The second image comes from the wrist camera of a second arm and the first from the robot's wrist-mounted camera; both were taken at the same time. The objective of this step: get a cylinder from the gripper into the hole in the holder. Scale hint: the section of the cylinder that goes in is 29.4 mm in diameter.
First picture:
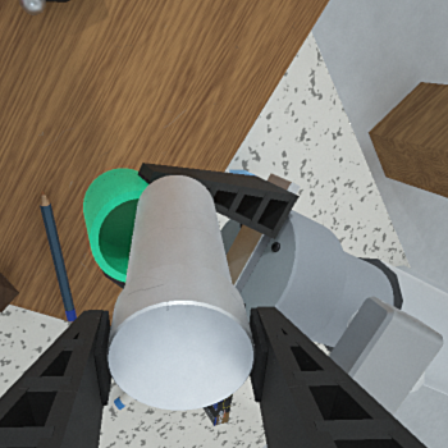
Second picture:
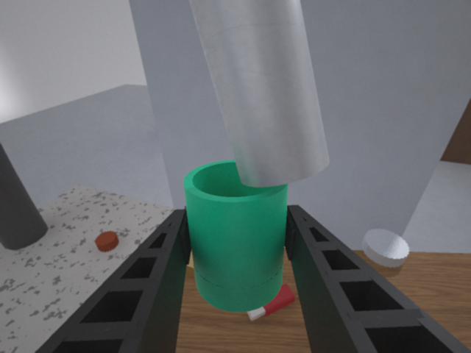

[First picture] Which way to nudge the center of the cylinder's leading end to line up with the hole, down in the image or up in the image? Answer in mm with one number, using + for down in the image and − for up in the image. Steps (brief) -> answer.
Leading end at (175, 212), hole at (139, 238)
Gap along the axis ≈ 4.9 mm
Pushed straight in, it lands at (172, 209)
Its miss has a component of 27.1 px up in the image
Scale that way ≈ 2.47 px/mm
Offset = 27.1 / 2.47 = 11.0 mm
Answer: 11.0

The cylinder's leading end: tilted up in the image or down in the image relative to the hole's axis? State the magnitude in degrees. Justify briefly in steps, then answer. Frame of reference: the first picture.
Leading end at (175, 212)
50 mm back along its center line: (178, 288)
If it were straight, that would be at (221, 262)
The difference has a component of 25.0 px down in the image
At about 3.31 px/mm, that's 25.0 / 3.31 = 7.6 mm
Its tail end leans asin(7.6 / 50) = 9° that way, so its leading end points up in the image
Answer: 9° up

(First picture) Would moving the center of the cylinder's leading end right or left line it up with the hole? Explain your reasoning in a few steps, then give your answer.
Leading end at (175, 212), hole at (139, 238)
Gap along the axis ≈ 4.9 mm
Pushed straight in, it lands at (172, 209)
Its miss has a component of 33.6 px right
Scale that way ≈ 2.53 px/mm
Offset = 33.6 / 2.53 = 13.3 mm
Answer: Left

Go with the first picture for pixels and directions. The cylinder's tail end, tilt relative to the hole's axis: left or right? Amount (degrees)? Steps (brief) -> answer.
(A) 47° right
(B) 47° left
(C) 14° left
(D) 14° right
Leading end at (175, 212)
50 mm back along its center line: (178, 288)
If it were straight, that would be at (221, 262)
The difference has a component of 40.9 px left
At about 3.5 px/mm, that's 40.9 / 3.5 = 11.7 mm
Its tail end leans asin(11.7 / 50) = 14° that way, so its leading end points right
Answer: C
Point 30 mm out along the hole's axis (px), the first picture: (155, 268)
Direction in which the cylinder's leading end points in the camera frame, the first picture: [-0.02, -0.54, 0.84]
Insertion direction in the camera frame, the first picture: [-0.26, -0.39, 0.89]
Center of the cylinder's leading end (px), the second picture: (283, 169)
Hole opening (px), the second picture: (235, 176)
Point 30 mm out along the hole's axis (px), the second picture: (233, 90)
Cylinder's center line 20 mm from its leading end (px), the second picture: (269, 110)
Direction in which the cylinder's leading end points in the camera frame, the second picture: [0.27, 0.93, 0.25]
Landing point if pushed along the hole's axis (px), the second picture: (282, 182)

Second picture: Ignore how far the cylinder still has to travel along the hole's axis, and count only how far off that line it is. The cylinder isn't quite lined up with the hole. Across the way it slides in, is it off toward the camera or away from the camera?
toward

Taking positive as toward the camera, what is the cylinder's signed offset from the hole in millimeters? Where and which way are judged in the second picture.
+4.9 mm
